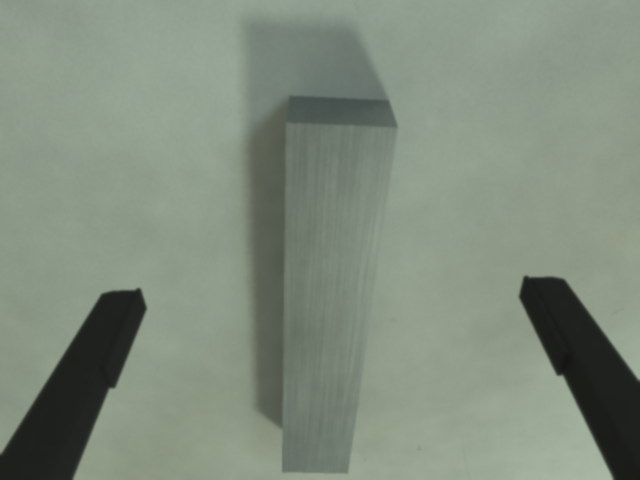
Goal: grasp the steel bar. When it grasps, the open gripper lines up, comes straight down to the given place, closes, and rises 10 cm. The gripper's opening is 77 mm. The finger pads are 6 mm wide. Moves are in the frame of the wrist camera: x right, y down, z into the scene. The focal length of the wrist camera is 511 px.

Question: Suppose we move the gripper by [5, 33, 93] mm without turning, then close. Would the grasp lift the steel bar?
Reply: Yes

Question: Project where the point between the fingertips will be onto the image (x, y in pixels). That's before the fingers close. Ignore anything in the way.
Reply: [338, 351]
